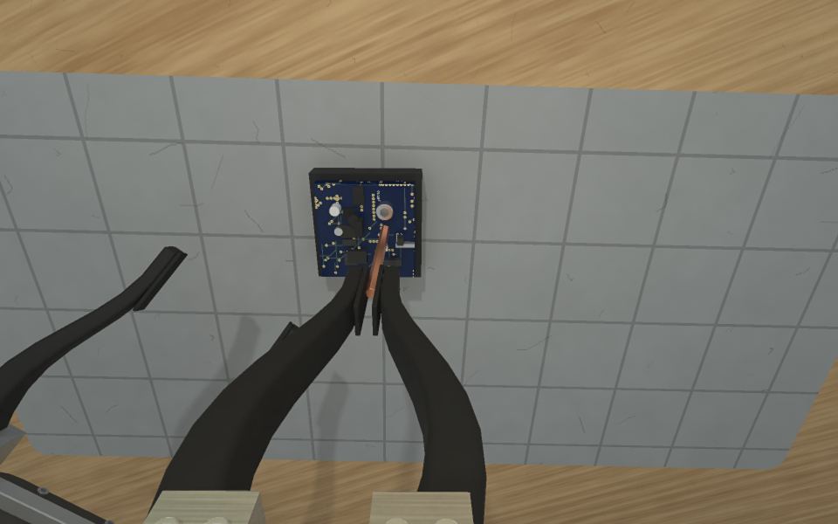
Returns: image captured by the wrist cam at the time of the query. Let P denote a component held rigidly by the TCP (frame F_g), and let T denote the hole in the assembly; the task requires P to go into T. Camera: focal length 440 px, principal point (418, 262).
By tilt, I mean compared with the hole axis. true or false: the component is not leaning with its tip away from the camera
false

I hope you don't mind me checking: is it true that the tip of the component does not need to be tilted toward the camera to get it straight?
No

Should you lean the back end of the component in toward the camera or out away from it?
away

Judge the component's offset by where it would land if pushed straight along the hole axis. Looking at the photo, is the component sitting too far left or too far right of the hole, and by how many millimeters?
Too far right, 2.3 mm

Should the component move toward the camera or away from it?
toward
